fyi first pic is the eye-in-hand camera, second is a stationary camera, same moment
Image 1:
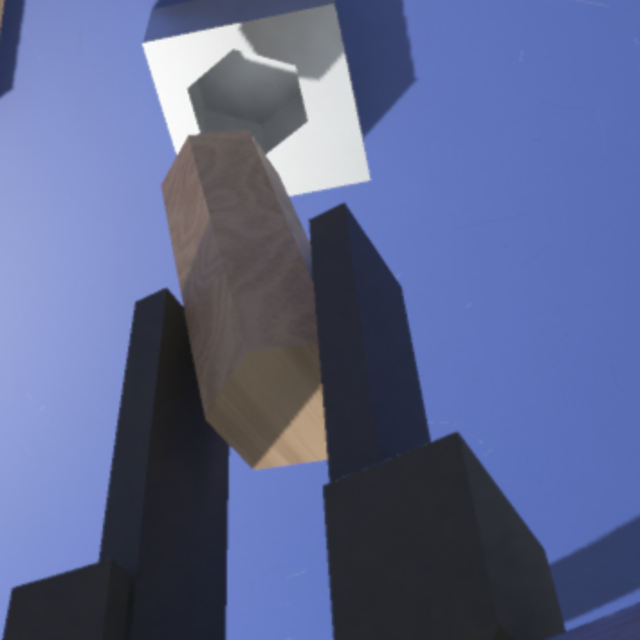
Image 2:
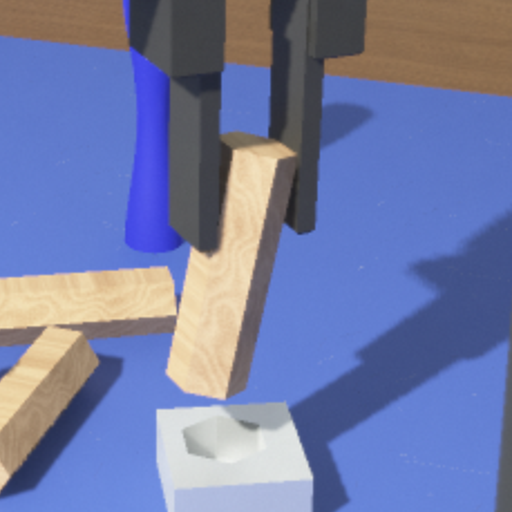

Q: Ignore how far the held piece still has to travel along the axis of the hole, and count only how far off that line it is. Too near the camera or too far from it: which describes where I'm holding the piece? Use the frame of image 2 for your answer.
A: Too near the camera.
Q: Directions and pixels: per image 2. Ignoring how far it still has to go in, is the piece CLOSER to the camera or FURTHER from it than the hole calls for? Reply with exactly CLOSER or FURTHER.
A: CLOSER
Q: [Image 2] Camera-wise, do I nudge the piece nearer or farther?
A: farther
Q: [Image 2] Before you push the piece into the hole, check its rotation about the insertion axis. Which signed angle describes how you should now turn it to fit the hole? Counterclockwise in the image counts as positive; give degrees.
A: -18°
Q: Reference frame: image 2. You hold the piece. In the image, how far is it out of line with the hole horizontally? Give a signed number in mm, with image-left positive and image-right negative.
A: +6 mm
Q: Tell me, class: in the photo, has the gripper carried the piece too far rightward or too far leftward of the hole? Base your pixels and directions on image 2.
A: It has carried it too far leftward.
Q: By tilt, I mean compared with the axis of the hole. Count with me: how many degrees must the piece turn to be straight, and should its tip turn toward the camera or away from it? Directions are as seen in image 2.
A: 7 degrees, away from the camera.
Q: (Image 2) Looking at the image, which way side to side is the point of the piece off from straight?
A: Left
